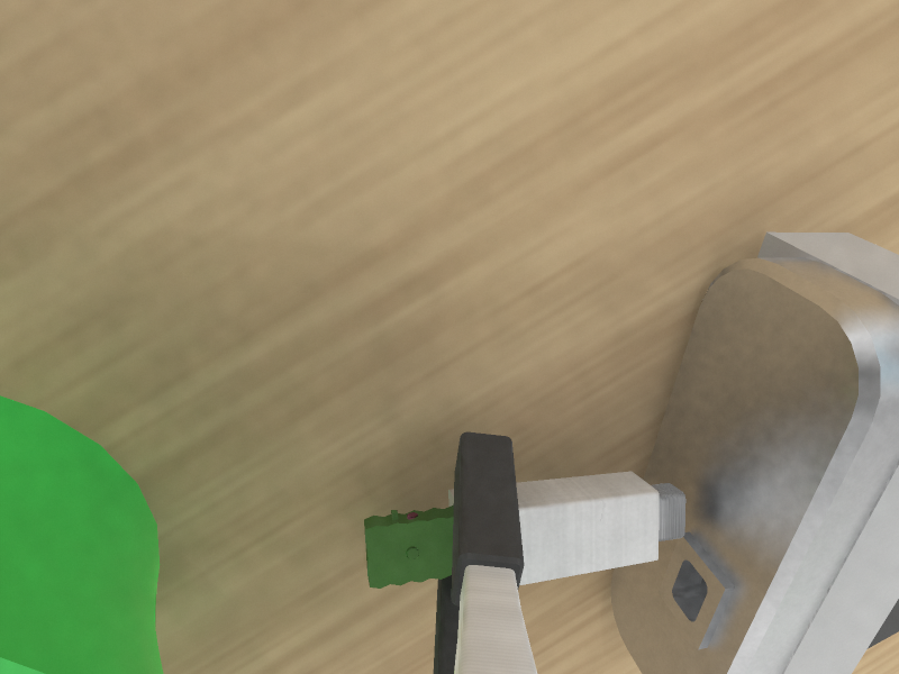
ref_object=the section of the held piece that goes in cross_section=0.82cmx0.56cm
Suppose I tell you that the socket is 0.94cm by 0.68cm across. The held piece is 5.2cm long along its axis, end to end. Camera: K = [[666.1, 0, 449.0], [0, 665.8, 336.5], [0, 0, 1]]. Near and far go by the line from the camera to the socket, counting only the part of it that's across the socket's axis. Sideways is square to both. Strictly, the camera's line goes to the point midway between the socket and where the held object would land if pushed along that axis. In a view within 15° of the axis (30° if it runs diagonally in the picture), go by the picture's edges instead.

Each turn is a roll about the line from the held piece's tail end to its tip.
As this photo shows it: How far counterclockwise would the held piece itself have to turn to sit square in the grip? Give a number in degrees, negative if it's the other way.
-20
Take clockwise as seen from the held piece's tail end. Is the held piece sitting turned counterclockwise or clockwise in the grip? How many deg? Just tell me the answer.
Counterclockwise, 20 deg
